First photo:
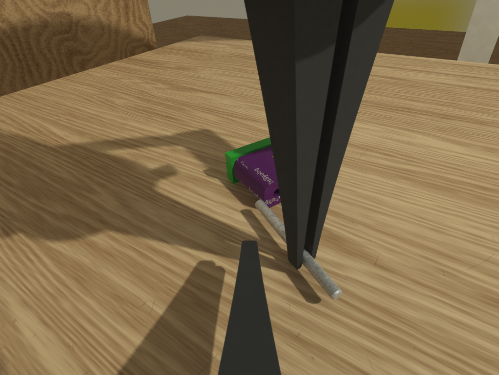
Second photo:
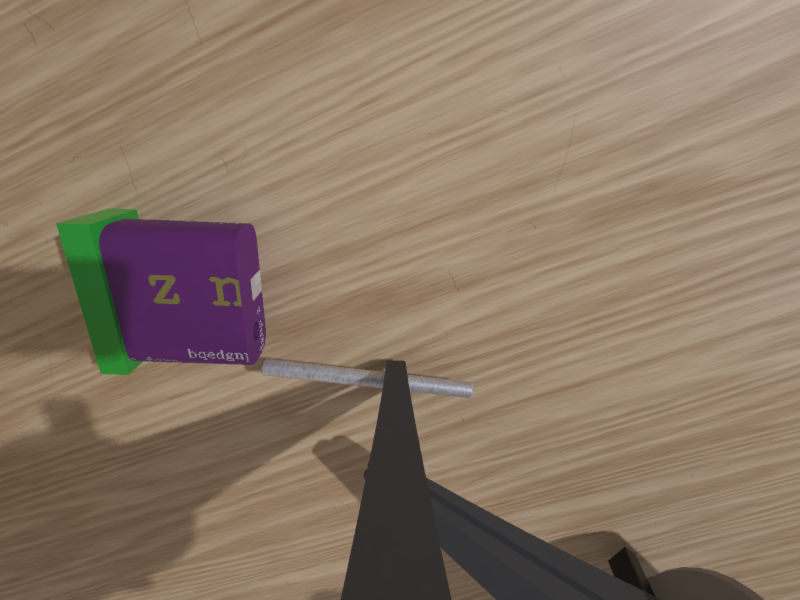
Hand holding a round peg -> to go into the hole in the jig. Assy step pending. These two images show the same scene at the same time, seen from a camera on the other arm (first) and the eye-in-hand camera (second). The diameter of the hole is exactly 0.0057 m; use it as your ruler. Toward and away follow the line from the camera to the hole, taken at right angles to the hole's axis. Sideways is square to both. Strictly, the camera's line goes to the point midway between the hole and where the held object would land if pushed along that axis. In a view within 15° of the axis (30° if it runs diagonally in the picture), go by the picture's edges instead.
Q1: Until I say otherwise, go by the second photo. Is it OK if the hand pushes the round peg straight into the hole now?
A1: No. Swing the round peg's tail end 5° up in the image and 2° closer to the camera, pivoting on its tip. Move the round peg 10.6 mm up in the image and 7.5 mm closer to the camera. Then push it straight in.
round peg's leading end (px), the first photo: (258, 203)
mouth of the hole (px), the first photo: (277, 192)
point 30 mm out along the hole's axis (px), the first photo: (313, 223)
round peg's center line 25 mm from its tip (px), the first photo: (282, 231)
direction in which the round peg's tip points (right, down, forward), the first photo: [-0.45, -0.51, 0.74]
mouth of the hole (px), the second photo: (256, 331)
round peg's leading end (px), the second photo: (262, 366)
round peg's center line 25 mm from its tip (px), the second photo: (342, 375)
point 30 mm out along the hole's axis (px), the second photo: (357, 334)
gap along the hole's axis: 0.3 mm
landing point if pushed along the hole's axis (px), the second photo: (261, 366)
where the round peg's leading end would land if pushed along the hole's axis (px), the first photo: (258, 202)
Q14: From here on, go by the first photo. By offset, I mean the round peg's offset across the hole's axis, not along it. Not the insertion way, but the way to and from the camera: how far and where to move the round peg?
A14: 6.7 mm farther from the camera
